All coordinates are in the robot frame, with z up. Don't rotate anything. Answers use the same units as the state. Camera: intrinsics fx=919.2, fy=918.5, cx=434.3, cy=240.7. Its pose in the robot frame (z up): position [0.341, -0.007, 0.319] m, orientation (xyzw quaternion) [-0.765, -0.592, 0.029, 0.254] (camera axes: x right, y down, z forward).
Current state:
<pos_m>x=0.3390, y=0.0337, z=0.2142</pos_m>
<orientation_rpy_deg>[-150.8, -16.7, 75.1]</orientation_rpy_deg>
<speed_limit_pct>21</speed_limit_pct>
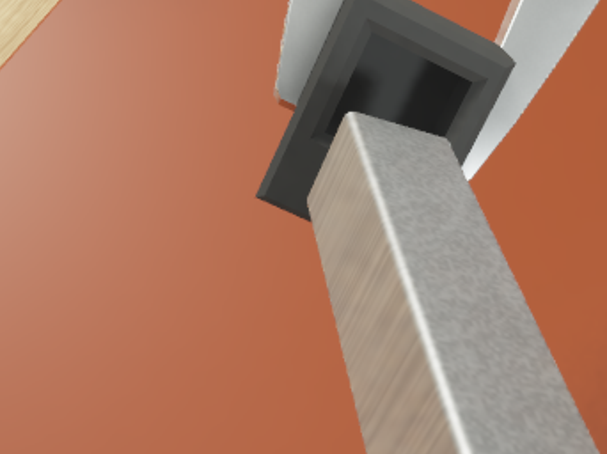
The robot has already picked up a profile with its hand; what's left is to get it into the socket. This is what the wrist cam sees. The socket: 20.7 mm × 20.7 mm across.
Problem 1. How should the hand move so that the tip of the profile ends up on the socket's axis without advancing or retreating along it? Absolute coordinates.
x=0.3336, y=0.0377, z=0.2210
